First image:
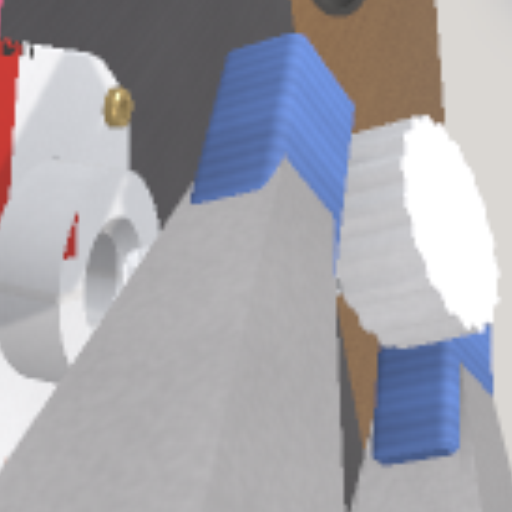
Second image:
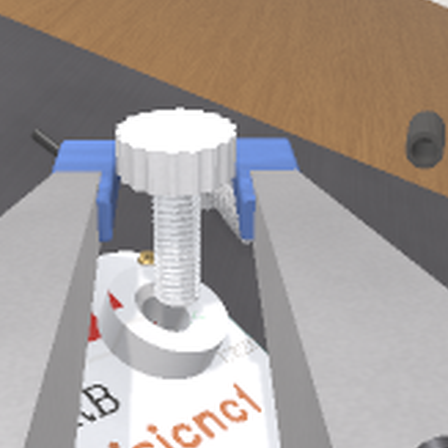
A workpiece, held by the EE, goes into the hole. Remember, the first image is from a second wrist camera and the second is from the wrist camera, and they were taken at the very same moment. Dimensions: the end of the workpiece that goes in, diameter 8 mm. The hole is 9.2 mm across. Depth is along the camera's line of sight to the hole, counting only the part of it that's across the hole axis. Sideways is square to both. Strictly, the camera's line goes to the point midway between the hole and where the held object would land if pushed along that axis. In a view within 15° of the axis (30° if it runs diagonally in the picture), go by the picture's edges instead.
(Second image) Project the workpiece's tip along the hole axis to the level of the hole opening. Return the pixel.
(172, 307)
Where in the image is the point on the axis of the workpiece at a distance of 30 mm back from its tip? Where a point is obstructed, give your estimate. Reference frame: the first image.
(442, 225)
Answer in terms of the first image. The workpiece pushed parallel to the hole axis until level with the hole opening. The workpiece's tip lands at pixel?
(116, 283)
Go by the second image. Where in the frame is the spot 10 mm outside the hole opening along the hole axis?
(188, 264)
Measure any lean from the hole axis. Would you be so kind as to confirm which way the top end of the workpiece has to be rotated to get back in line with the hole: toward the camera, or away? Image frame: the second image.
Toward
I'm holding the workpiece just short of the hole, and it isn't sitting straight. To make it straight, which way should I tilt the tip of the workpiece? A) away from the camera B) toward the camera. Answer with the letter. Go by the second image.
A
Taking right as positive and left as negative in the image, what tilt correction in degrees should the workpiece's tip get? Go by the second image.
-20°
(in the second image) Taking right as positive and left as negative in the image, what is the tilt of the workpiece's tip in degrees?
20°
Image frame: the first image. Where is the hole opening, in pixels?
(114, 281)
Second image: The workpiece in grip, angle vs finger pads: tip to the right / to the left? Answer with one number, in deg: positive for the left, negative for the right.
0
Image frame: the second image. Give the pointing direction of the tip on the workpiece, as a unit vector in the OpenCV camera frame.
[0.01, 0.96, 0.29]
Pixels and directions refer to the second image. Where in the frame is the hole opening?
(169, 306)
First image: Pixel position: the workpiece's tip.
(144, 288)
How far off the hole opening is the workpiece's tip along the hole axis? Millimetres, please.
3 mm
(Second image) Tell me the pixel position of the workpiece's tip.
(177, 295)
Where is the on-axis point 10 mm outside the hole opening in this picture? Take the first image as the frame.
(215, 296)
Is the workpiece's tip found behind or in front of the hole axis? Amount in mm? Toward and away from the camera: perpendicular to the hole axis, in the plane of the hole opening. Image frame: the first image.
0 mm
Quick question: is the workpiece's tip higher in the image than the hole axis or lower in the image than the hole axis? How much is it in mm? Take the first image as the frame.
0 mm
